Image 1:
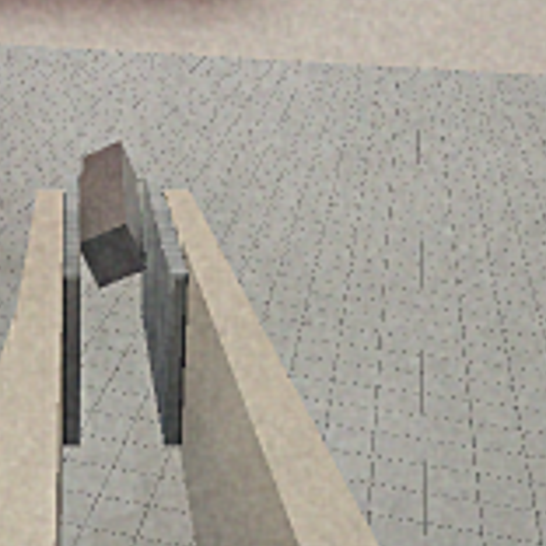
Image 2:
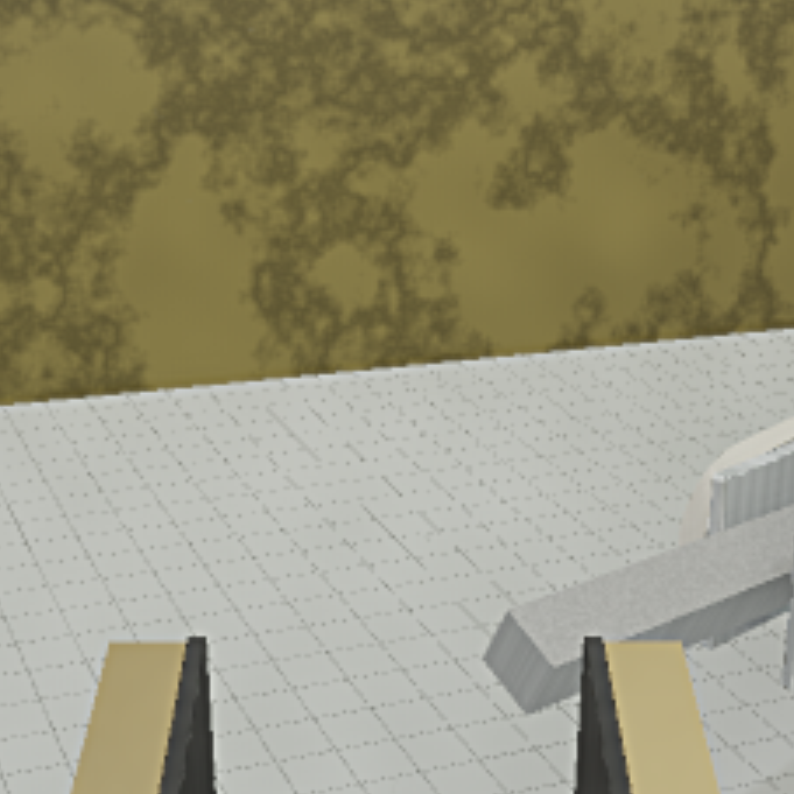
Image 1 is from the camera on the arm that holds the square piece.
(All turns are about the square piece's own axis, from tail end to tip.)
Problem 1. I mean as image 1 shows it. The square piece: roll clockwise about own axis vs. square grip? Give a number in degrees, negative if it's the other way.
-25.2
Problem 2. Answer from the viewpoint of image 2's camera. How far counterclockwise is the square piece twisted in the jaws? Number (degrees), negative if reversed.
-25.2
